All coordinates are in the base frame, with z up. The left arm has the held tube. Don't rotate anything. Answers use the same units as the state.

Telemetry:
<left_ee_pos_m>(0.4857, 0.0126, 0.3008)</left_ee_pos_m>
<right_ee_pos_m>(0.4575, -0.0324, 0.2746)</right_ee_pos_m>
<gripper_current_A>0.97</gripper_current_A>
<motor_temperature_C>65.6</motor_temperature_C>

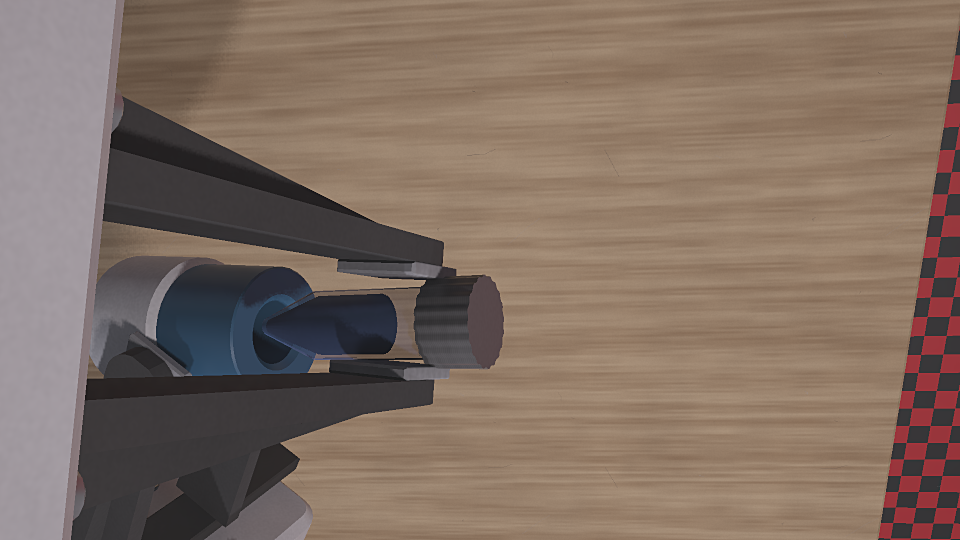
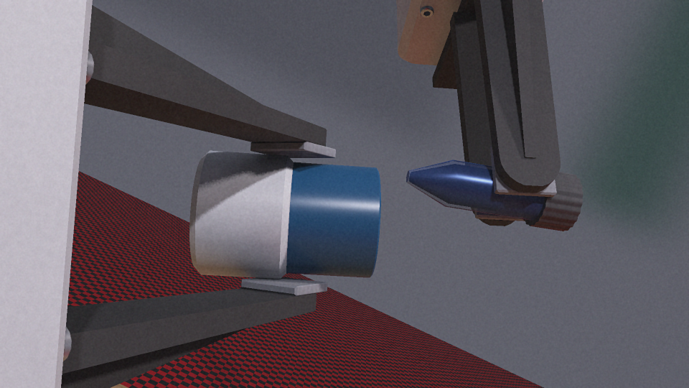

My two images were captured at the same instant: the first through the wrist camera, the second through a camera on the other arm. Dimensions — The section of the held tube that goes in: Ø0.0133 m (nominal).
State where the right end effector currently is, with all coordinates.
(0.4575, -0.0324, 0.2746)
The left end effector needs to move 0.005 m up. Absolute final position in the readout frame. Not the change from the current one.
(0.4857, 0.0126, 0.3058)
